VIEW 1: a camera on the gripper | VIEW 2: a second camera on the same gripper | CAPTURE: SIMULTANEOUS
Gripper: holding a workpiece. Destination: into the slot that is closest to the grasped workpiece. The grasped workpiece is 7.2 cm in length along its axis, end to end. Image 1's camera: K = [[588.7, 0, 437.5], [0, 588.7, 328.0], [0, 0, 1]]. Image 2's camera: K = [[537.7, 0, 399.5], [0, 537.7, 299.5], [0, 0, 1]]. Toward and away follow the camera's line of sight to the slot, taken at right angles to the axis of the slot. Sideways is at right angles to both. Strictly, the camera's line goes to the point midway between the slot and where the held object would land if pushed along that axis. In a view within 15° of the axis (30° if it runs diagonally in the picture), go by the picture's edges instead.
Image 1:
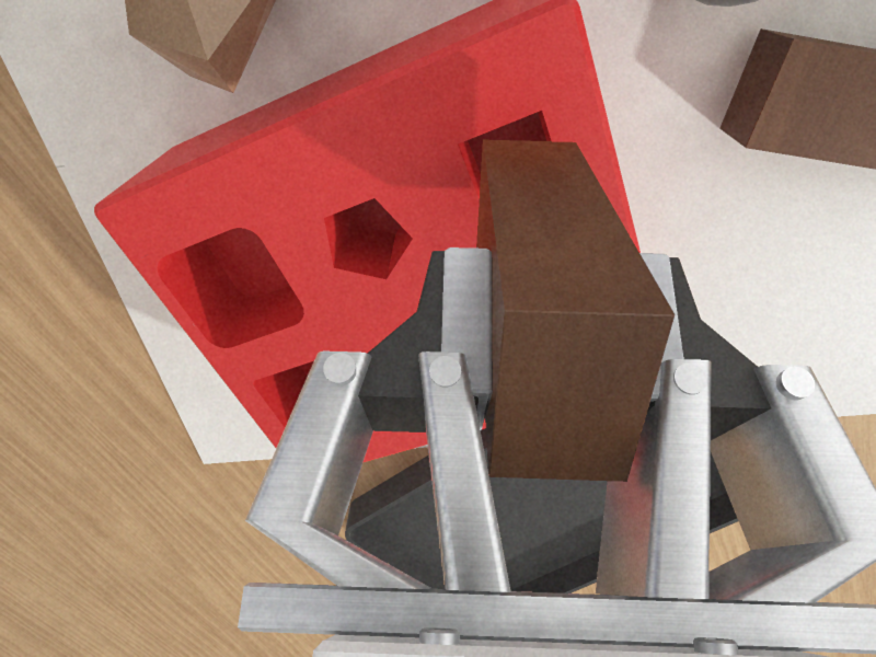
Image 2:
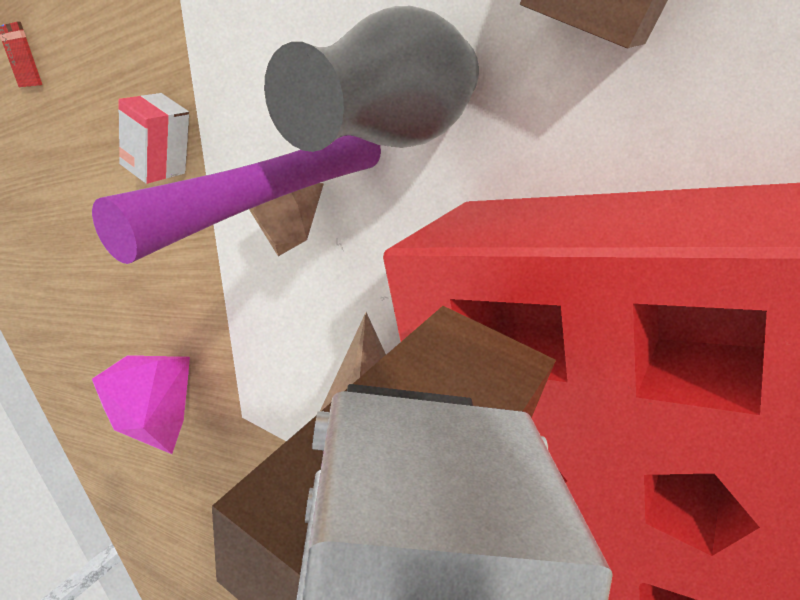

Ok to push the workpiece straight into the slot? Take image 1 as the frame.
Not yet. Turn the workpiece 23° anticlockwise, as seen from its tail end. Then push it straight in.

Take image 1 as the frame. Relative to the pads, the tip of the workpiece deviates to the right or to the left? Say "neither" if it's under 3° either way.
neither
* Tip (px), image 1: [522, 203]
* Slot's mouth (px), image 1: [518, 183]
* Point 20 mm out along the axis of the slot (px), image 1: [526, 215]
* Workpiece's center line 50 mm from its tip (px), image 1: [551, 318]
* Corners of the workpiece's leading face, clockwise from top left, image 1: [482, 139], [575, 141], [558, 260], [475, 258]
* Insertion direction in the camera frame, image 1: [0.03, -0.56, 0.83]
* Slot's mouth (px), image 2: [506, 339]
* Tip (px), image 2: [486, 364]
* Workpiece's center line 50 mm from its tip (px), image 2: [369, 503]
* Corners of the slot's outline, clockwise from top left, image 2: [449, 298], [560, 305], [567, 382], [461, 367]
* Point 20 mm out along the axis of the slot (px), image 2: [474, 378]
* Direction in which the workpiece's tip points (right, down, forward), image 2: [0.53, -0.40, 0.74]
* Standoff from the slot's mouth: 13.0 mm
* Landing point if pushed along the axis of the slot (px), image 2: [506, 339]
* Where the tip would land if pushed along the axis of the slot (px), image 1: [518, 184]
